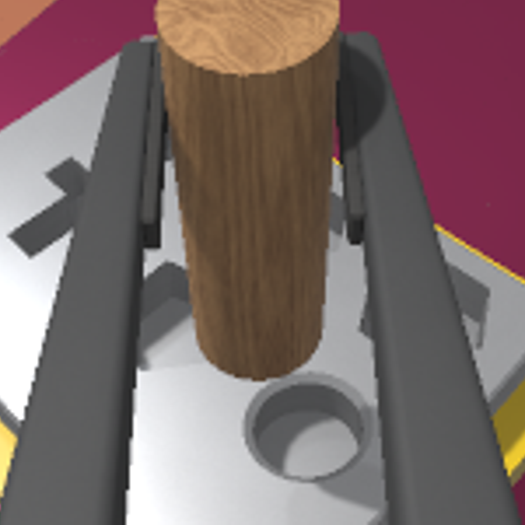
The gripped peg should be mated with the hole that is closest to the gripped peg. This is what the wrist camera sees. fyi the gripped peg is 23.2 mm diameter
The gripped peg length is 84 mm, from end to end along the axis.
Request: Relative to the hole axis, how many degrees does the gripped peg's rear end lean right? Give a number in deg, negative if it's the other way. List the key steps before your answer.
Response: Leading end at (259, 326)
50 mm back along its center line: (253, 169)
If it were straight, that would be at (253, 169)
The difference has a component of 0.0 px left
At about 6.79 px/mm, that's 0.0 / 6.79 = 0.0 mm
Its rear end leans asin(0.0 / 50) = 0° that way
=> 0

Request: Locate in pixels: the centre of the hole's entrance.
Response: (308, 425)

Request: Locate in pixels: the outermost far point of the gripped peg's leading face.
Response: (260, 275)

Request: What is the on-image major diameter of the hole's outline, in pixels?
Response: 111

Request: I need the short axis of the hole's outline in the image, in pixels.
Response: 94

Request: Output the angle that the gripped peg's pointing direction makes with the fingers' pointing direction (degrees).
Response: 89

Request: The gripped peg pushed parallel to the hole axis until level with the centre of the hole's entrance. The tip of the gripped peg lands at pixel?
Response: (261, 419)
